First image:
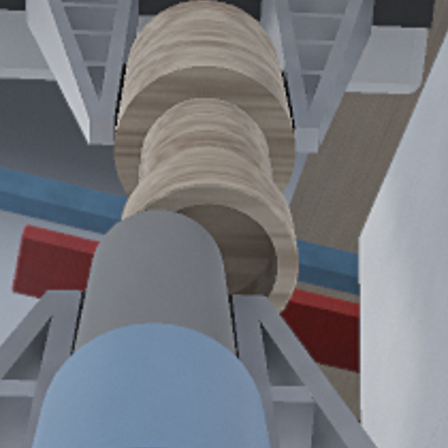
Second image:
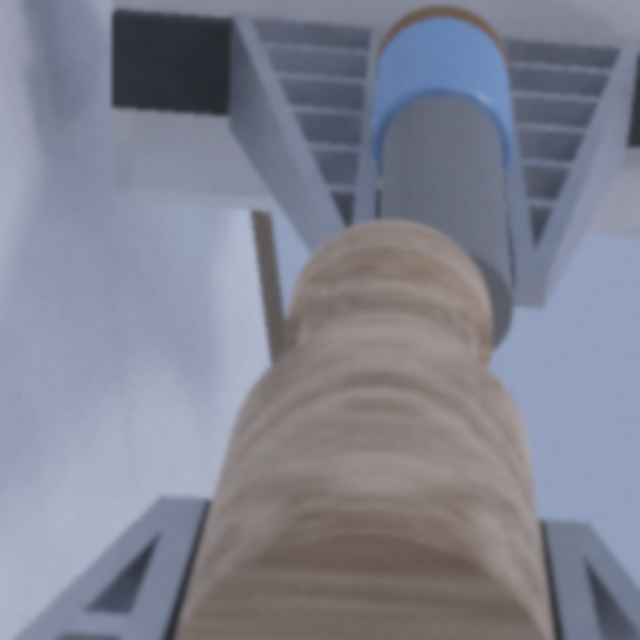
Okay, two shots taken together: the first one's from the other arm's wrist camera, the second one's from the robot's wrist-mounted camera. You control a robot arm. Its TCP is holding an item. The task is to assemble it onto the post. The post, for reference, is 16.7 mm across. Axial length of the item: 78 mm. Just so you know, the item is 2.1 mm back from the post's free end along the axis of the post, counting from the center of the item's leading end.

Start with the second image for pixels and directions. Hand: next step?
Tilt the item's tail end 10° away from the viewer, pivoting on its leading end. Shift the item 6.3 mm to the right and 0.6 mm away from the viewer. Then push it straight on.
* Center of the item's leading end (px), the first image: (207, 267)
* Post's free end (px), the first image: (157, 273)
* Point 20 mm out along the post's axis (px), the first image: (159, 229)
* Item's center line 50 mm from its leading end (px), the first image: (204, 127)
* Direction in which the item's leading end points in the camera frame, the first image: [0.03, 0.41, -0.91]
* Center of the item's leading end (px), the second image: (390, 314)
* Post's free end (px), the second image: (443, 310)
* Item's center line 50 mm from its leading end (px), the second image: (376, 521)
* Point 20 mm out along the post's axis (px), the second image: (444, 406)
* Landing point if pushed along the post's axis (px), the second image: (390, 305)
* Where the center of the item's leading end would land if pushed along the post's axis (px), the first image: (208, 273)
